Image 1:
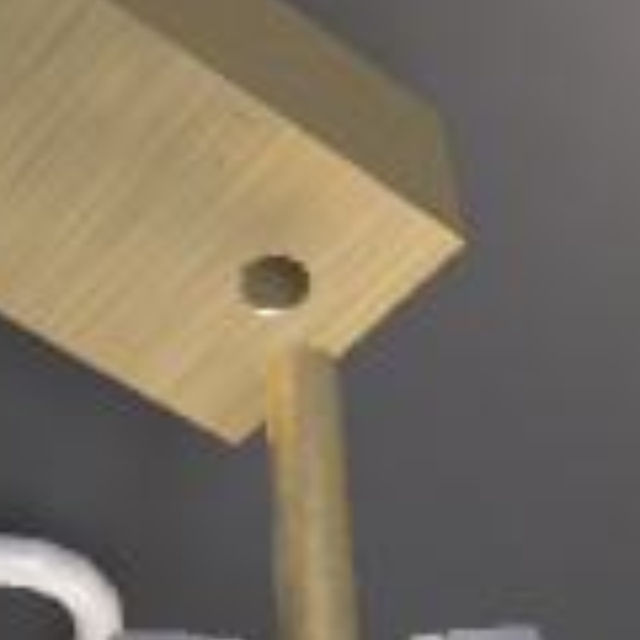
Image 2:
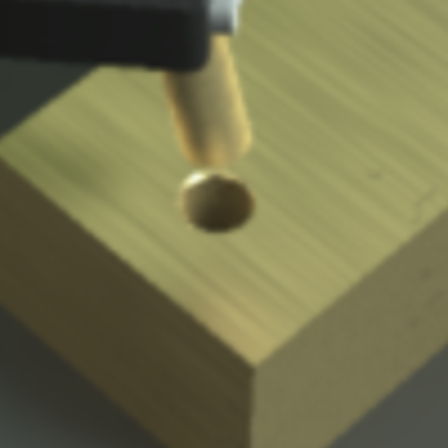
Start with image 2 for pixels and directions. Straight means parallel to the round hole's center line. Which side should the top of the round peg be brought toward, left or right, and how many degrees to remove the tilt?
Right, 11.6°

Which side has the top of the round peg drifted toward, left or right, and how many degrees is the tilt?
Left, 11.6°

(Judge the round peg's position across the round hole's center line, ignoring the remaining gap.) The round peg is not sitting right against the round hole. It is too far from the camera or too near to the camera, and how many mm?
Too near to the camera, by 2.0 mm.

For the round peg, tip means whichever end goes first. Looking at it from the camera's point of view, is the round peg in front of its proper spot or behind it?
front
